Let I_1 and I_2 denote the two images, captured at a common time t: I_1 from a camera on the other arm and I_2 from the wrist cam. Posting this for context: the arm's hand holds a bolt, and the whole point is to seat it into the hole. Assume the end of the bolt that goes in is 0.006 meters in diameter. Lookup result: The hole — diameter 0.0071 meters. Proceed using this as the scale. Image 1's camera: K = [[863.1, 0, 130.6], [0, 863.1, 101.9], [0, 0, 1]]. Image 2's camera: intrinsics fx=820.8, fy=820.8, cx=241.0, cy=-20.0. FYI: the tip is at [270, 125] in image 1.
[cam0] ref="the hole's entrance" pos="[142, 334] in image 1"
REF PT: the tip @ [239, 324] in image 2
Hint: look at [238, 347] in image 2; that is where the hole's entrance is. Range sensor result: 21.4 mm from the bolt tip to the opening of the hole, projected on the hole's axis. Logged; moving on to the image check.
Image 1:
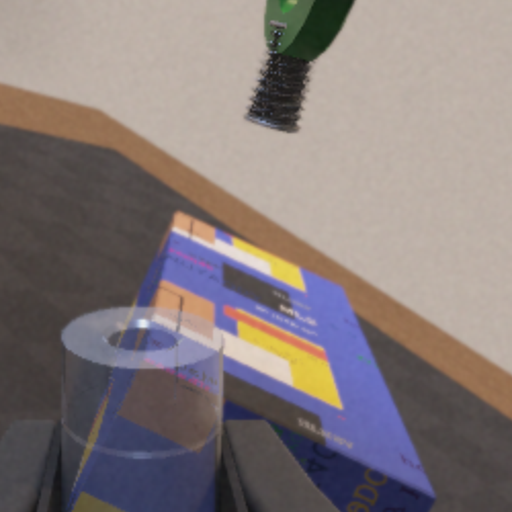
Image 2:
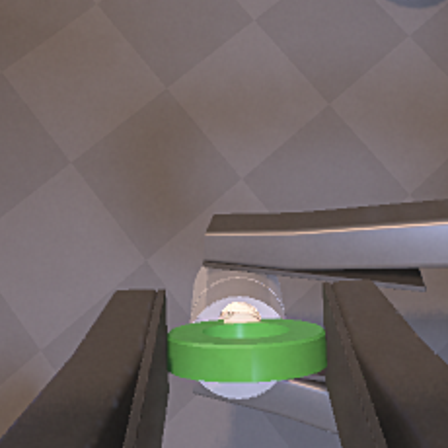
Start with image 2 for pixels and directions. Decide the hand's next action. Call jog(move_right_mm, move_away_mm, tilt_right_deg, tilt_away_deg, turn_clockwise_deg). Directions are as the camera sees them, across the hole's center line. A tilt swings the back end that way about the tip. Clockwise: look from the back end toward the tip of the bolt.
jog(-0.2, 12.6, -2, 14, 0)
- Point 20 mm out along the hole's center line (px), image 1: [145, 139]
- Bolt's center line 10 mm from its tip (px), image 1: [298, 28]
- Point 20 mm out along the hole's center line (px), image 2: [241, 413]
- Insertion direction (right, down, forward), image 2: [-0.02, 0.00, 1.00]
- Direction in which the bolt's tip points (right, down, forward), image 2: [-0.05, 0.24, 0.97]
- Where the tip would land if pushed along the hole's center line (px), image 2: [237, 268]
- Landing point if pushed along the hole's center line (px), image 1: [264, 331]
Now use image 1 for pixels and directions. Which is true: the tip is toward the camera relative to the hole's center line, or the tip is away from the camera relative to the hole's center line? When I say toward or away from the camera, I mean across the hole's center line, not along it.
Away
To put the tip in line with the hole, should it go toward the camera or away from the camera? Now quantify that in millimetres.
2.4 mm toward
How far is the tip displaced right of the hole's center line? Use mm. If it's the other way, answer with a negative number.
12.4
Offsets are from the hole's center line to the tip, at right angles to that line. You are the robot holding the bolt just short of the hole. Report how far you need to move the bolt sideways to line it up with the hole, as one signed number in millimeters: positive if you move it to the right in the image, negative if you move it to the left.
-12.4 mm
